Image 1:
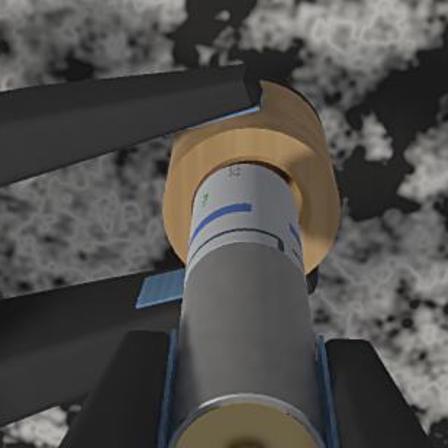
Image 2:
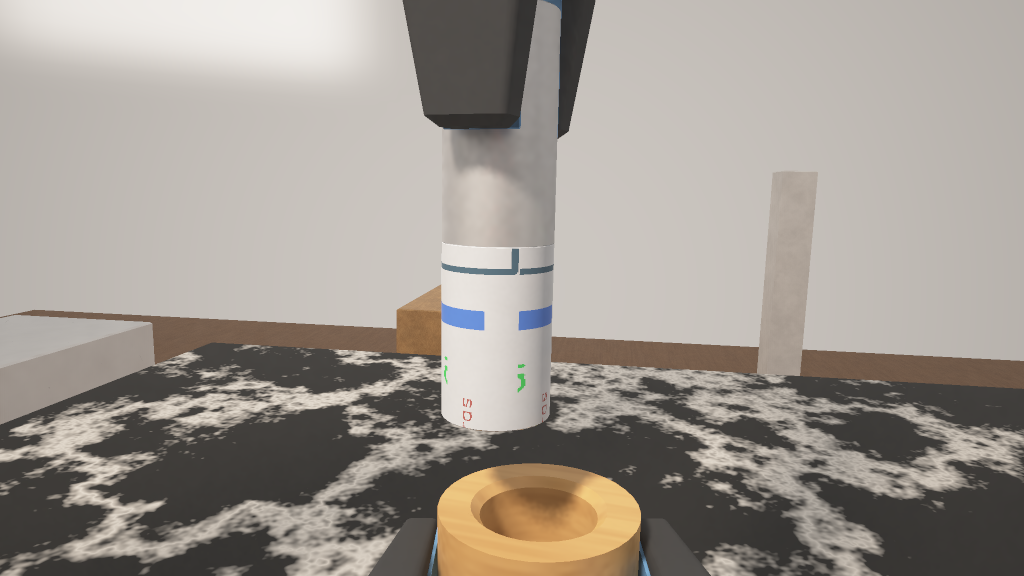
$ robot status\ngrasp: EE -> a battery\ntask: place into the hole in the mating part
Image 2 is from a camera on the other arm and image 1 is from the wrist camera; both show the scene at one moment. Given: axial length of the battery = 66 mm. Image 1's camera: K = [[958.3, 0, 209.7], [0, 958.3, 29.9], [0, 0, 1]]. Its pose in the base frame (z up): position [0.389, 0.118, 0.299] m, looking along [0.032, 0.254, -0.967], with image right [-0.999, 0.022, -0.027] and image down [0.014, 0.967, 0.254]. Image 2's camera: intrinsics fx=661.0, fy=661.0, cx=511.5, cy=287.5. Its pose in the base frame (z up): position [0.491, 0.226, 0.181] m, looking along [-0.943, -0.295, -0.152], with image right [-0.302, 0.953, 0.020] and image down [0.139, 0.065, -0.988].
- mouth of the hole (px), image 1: (251, 211)
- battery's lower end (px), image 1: (244, 211)
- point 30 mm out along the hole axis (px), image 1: (253, 291)
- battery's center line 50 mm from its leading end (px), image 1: (246, 384)
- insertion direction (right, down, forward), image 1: [0.03, -0.25, 0.97]
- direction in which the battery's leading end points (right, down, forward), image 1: [0.03, -0.25, 0.97]
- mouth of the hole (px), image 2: (538, 505)
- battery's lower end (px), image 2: (495, 413)
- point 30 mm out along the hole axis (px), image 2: (543, 334)
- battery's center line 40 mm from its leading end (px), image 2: (499, 174)
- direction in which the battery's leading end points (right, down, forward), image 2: [-0.02, 0.99, 0.16]
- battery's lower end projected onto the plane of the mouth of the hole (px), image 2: (494, 501)
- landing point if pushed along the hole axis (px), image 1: (244, 175)
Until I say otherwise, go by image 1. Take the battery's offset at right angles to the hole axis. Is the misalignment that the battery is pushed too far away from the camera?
No
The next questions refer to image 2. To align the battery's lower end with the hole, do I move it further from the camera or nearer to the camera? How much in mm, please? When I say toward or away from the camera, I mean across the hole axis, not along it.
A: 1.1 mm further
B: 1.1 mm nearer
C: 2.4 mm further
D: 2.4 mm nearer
B
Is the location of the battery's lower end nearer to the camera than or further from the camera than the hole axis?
further
